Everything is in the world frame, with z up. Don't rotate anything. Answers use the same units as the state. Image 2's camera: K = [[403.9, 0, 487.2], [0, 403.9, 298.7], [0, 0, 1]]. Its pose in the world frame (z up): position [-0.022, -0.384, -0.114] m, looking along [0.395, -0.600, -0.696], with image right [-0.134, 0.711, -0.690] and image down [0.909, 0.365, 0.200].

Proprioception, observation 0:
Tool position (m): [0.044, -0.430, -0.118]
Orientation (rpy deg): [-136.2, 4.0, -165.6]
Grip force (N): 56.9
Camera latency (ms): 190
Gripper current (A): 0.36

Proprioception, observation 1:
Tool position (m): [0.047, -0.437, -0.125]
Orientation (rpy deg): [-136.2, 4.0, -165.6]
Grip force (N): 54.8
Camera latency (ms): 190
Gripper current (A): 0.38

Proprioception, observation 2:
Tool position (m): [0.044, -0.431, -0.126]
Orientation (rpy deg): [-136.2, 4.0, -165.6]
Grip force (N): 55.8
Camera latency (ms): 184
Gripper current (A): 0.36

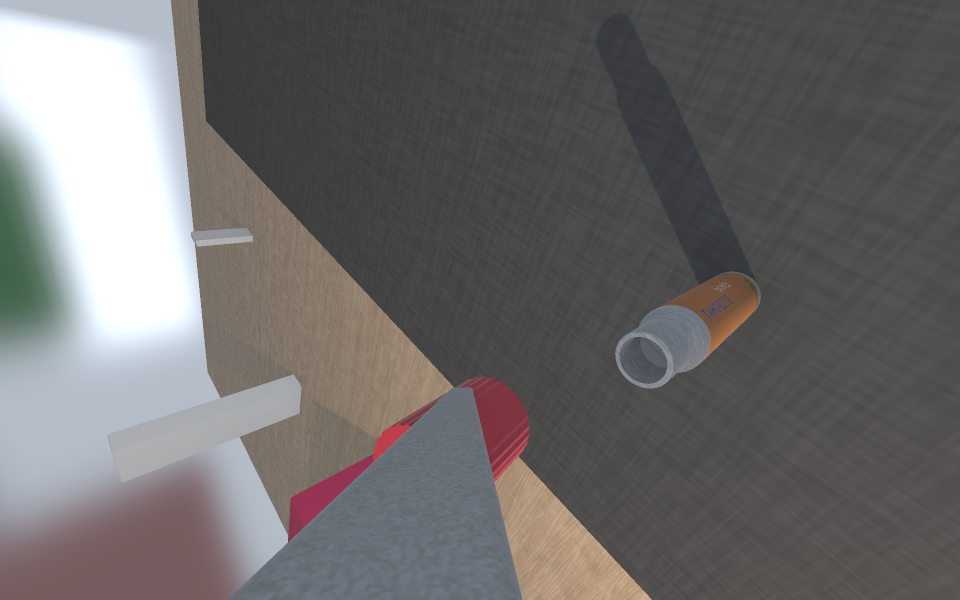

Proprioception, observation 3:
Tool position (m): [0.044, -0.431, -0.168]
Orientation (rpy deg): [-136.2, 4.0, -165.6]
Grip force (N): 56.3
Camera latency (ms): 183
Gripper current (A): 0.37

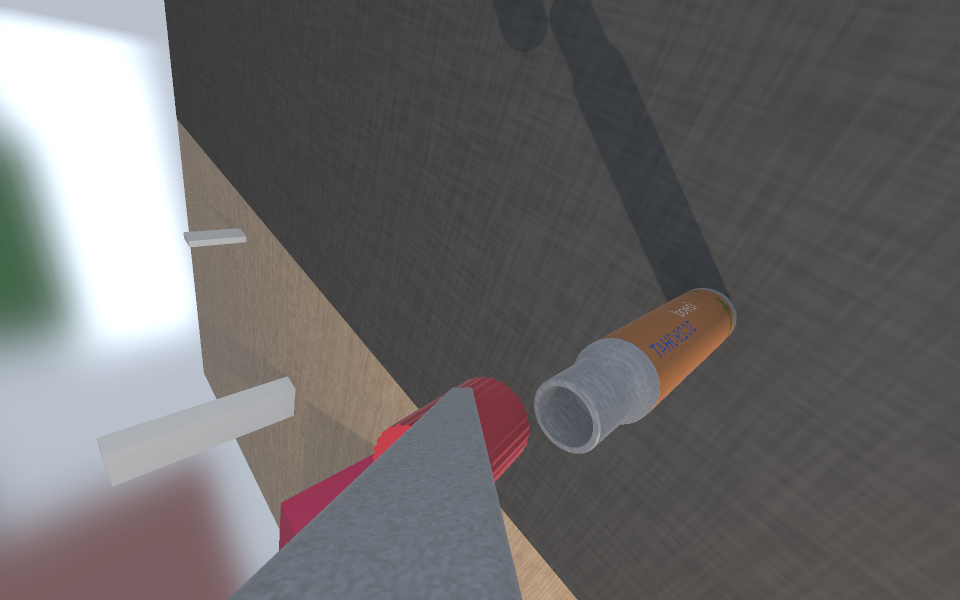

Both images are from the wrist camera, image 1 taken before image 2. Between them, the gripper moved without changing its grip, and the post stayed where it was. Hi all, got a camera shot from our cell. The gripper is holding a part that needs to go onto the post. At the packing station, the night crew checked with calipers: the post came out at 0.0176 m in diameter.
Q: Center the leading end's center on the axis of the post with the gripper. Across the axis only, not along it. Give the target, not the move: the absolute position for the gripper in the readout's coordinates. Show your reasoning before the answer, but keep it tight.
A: Now at [0.044, -0.431, -0.168]
Move by [-0.009, 0.017, 0.000]
x: 0.044 - 0.009 = 0.035
y: -0.431 + 0.017 = -0.414
z: -0.168 + 0.000 = -0.168
Answer: [0.035, -0.414, -0.168]
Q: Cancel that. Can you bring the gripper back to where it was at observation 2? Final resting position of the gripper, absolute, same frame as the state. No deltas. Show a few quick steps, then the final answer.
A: Now at [0.044, -0.431, -0.168]
Move by [0.000, 0.000, 0.042]
x: 0.044 + 0.000 = 0.044
y: -0.431 + 0.000 = -0.431
z: -0.168 + 0.042 = -0.126
Answer: [0.044, -0.431, -0.126]
